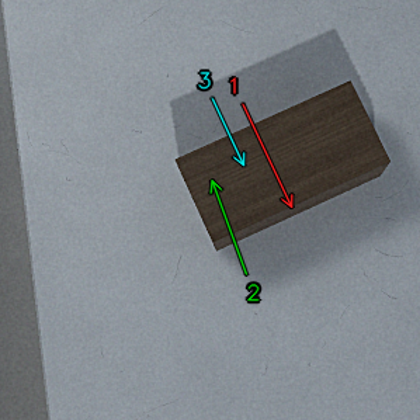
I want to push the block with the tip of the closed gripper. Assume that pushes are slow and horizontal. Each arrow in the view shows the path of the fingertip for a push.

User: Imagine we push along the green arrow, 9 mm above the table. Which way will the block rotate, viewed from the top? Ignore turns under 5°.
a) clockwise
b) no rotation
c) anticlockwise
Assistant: a
